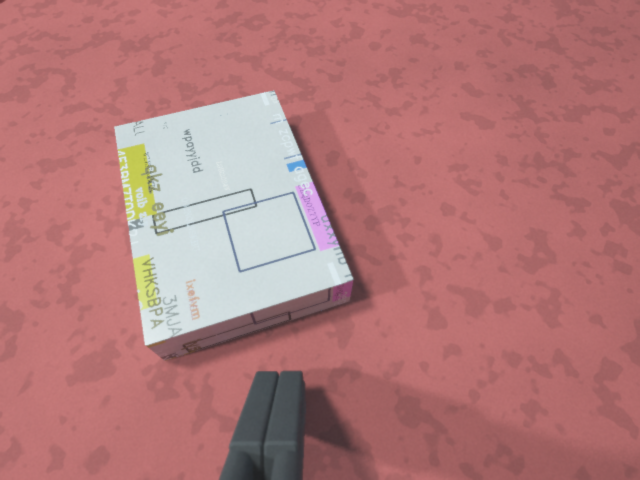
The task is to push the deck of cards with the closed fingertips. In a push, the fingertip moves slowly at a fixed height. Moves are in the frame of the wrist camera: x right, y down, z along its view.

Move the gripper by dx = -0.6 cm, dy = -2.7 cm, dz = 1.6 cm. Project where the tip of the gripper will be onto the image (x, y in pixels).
[263, 292]

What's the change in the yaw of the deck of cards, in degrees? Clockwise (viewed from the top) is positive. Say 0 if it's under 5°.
0
